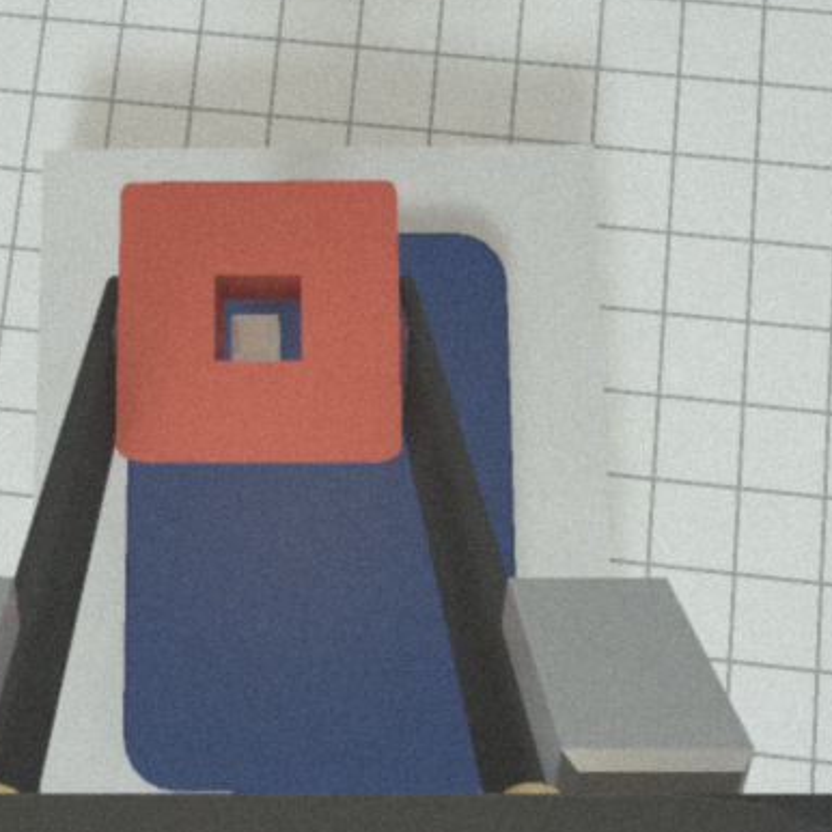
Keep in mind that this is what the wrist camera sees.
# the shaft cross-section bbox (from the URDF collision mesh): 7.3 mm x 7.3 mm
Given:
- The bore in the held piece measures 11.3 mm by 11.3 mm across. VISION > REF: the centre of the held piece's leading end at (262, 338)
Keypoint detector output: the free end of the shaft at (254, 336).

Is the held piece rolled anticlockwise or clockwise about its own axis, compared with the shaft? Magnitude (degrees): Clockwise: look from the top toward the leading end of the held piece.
0°

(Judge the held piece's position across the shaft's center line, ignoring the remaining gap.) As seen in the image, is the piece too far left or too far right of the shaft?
Too far right

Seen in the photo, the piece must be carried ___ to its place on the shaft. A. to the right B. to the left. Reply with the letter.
B

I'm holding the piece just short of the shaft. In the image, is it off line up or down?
down

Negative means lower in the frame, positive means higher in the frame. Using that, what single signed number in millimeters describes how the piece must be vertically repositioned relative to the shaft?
+1.3 mm

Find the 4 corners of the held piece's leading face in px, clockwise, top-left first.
(141, 218), (384, 216), (388, 462), (137, 462)

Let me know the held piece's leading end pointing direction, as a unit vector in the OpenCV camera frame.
[0.03, 0.13, 0.99]

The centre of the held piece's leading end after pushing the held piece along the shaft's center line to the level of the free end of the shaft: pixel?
(263, 345)

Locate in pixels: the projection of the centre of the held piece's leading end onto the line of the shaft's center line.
(252, 329)
